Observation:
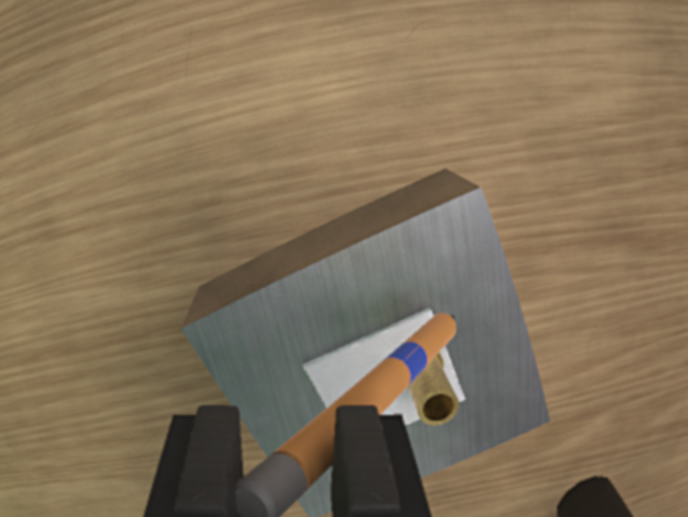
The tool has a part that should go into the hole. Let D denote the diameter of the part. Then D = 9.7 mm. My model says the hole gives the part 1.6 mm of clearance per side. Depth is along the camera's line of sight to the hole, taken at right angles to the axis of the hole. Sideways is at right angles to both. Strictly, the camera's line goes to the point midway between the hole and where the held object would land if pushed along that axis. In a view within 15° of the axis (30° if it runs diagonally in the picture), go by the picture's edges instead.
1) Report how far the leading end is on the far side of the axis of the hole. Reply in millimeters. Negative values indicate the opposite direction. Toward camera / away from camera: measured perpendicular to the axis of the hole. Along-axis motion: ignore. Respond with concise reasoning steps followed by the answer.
Leading end at [452, 316], hole at [438, 407]
Gap along the axis ≈ 0.4 mm
Pushed straight in, it lands at [452, 316]
Its miss has a component of 73.7 px toward the camera
Scale that way ≈ 2.21 px/mm
Offset = 73.7 / 2.21 = 33.3 mm
Final answer: -33.3
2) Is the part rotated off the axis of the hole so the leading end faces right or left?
right
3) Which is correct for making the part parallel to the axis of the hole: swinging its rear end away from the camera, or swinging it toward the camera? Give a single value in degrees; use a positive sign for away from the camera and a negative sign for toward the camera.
23
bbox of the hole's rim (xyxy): [422, 393, 454, 421]
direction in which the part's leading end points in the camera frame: [0.56, -0.33, 0.77]
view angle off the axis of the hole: 38 deg
